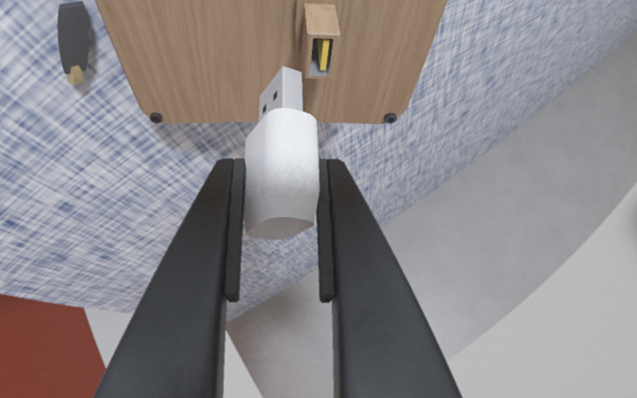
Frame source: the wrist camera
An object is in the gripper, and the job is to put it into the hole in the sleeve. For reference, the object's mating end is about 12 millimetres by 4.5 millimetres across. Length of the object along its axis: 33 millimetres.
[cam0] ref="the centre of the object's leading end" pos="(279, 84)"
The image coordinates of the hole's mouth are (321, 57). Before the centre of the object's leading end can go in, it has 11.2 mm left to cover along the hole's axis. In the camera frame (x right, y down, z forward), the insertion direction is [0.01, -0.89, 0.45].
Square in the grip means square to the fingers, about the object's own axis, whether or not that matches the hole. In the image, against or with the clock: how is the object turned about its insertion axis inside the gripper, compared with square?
with the clock
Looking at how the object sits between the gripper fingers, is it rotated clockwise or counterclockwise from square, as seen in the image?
Clockwise
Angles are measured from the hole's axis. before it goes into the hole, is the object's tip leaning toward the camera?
yes
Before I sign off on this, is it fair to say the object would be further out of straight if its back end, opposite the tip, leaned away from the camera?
Yes
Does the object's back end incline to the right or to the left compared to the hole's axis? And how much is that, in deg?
Left, 1 degree
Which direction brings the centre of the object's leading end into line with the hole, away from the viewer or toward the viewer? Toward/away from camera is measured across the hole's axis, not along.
Away
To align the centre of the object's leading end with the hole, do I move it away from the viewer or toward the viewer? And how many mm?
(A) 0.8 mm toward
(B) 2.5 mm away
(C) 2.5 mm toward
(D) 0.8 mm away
B
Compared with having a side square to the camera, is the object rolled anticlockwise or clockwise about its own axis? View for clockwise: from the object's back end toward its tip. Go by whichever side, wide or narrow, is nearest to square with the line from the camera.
Clockwise
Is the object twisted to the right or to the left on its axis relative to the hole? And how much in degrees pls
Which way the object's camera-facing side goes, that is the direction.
Right, 26 degrees
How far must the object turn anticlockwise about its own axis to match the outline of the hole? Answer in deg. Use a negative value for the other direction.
26
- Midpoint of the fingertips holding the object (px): (280, 163)
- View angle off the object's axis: 52 degrees
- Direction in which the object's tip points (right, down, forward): [0.01, -0.94, 0.34]
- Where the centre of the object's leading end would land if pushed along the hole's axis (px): (279, 51)
